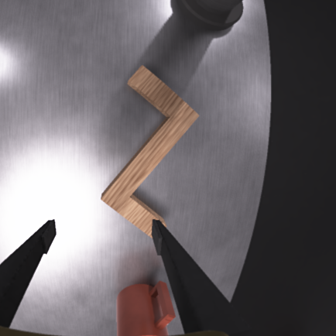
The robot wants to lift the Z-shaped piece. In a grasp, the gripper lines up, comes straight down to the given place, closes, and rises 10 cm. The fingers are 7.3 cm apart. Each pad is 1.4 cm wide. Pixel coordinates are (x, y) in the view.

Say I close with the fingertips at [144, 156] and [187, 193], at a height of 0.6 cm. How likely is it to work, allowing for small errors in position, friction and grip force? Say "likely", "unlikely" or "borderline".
unlikely
